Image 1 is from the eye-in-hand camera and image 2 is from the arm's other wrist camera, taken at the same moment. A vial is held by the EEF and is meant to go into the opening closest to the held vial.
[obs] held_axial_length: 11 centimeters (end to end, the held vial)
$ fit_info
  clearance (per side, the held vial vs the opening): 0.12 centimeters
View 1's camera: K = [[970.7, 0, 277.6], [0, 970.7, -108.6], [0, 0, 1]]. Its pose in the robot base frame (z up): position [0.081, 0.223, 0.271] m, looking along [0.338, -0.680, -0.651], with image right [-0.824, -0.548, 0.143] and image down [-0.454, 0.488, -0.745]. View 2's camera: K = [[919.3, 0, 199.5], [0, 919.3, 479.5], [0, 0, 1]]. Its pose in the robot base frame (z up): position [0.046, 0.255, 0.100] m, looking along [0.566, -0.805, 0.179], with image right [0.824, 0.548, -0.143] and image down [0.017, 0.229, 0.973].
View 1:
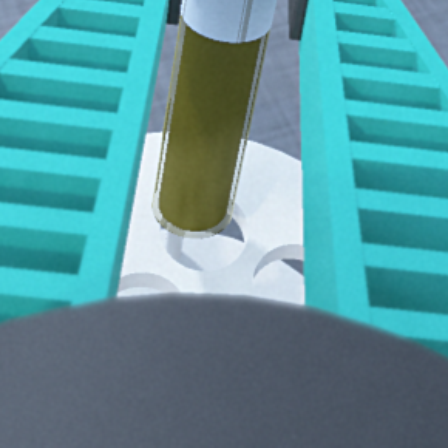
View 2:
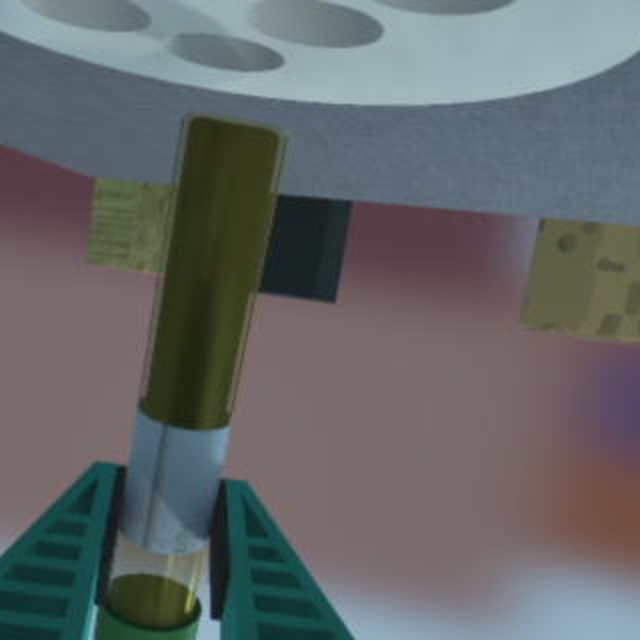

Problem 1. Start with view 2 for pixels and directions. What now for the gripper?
Tilt the vial's back end 15° to the near side, pivoting on its tip. Shift the vial 4 mm left and 2 mm to the far side. Then push it straight in.
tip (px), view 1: (191, 210)
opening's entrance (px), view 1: (204, 229)
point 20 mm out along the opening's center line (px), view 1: (212, 183)
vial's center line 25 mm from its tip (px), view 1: (206, 126)
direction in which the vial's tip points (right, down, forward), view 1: [-0.17, 0.88, 0.44]
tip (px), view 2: (236, 120)
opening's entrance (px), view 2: (223, 53)
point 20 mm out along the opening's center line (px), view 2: (206, 173)
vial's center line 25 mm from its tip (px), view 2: (211, 263)
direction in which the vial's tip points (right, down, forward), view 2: [0.17, -0.89, -0.42]
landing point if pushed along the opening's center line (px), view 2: (246, 54)
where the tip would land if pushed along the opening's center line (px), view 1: (187, 234)
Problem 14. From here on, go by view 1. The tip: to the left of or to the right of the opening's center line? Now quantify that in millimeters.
left, 4 mm
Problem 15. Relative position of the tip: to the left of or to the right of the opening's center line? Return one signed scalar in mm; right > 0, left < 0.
-4
